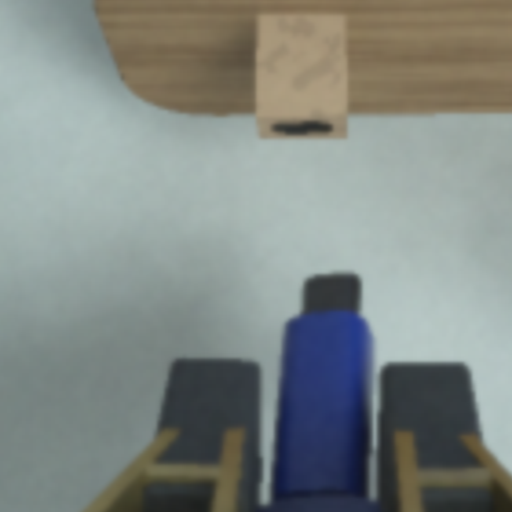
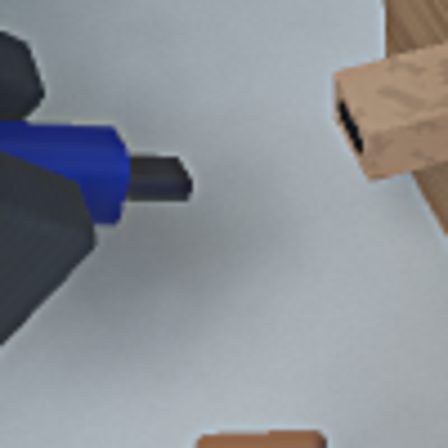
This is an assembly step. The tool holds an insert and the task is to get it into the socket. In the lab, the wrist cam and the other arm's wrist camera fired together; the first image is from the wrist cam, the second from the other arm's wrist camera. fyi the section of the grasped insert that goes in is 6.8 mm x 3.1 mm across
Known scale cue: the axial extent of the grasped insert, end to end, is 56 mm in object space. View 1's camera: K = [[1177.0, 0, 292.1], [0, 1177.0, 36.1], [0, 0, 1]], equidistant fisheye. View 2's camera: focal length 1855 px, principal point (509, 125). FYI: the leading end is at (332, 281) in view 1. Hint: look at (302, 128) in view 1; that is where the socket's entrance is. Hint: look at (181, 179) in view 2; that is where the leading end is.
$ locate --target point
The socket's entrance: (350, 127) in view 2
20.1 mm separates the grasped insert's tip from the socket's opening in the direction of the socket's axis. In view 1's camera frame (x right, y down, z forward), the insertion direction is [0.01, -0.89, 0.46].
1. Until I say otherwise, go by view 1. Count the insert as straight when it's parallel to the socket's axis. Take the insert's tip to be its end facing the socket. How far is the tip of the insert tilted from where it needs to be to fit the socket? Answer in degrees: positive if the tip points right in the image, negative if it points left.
+3°
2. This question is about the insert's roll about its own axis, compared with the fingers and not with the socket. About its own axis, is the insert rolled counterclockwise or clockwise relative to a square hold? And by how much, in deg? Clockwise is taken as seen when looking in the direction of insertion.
counterclockwise, 15 deg
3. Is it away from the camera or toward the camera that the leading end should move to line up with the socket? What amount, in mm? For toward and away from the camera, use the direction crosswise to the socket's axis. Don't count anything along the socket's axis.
away, 2.8 mm
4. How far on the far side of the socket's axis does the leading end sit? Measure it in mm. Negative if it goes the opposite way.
-2.8
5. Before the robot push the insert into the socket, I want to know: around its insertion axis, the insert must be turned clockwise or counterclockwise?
Clockwise
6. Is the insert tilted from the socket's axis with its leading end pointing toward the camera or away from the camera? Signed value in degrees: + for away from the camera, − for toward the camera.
21
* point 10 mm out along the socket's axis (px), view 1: (301, 205)
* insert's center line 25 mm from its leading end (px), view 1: (321, 477)
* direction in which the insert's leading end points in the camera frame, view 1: [0.07, -0.66, 0.74]
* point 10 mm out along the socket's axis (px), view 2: (263, 150)
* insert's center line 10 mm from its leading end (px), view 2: (88, 175)
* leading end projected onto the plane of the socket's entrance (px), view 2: (362, 130)
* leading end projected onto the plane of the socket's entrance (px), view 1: (332, 119)
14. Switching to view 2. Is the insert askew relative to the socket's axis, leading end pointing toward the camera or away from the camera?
away
